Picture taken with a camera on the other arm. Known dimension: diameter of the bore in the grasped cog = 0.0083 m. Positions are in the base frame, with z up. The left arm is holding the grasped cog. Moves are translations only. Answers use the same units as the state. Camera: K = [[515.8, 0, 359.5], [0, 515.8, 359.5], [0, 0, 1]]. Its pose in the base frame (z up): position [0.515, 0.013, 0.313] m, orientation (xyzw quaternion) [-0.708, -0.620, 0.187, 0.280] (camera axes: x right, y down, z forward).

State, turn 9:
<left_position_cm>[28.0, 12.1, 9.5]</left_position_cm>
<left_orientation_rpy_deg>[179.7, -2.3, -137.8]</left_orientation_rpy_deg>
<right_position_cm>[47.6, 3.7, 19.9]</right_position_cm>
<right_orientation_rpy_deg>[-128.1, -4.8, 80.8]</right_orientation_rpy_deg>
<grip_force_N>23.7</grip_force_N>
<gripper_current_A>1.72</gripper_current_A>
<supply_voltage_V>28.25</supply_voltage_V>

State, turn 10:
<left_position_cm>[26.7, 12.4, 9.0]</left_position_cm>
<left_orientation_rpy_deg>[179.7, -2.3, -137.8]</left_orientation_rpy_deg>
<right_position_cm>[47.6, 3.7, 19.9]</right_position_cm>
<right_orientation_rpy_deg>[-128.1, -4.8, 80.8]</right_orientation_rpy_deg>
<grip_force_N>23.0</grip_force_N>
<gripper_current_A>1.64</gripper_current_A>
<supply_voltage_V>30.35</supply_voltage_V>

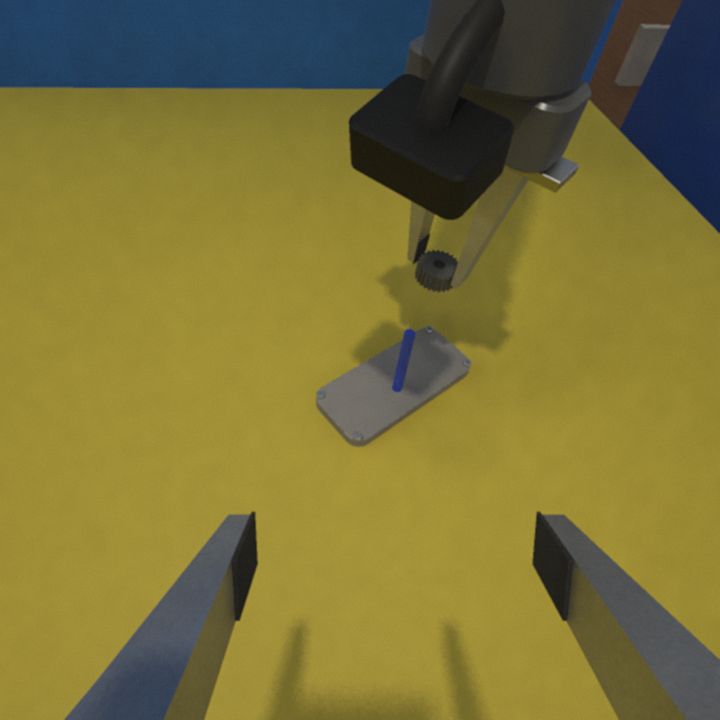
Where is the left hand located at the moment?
[26.7, 12.4, 9.0]

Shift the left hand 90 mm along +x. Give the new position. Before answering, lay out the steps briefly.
Now at [26.7, 12.4, 9.0]
Move by [9.0, 0.0, 0.0]
x: 26.7 + 9.0 = 35.7
y: 12.4 + 0.0 = 12.4
z: 9.0 + 0.0 = 9.0
Final answer: [35.7, 12.4, 9.0]

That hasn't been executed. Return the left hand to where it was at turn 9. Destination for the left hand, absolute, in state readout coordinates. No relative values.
[28.0, 12.1, 9.5]

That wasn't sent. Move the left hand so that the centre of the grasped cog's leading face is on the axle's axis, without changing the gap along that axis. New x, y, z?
[30.4, 10.0, 9.0]
